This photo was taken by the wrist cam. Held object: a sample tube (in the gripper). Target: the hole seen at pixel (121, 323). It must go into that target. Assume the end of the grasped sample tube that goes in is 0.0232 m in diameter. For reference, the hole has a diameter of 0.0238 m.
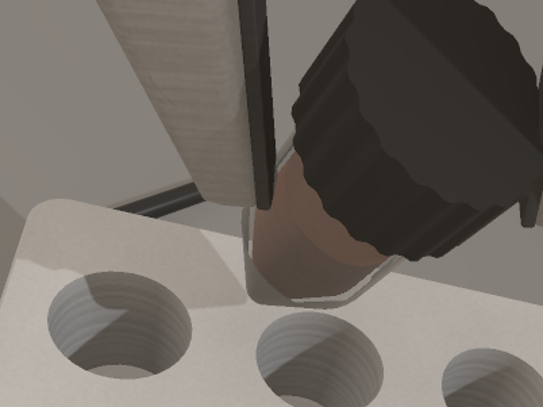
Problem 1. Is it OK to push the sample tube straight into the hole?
No. Swing the sample tube's top 14.8 deg to the left and 17.5 deg away from the viewer, pivoting on its tip. Move the sample tube 23 mm to the left and 9 mm toward the viewer. Then push it straight in.
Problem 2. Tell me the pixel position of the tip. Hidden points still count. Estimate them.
(261, 289)
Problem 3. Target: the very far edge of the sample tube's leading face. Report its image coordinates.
(263, 275)
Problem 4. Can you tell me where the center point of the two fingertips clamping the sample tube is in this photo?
(396, 202)
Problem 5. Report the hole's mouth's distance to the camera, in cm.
15.3 cm
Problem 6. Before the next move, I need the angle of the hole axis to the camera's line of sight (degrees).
40.6
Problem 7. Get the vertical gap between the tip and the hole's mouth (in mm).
5
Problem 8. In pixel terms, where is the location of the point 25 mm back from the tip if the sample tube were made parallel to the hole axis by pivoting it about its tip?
(285, 175)
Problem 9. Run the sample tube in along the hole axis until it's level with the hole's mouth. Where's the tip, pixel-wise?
(257, 309)
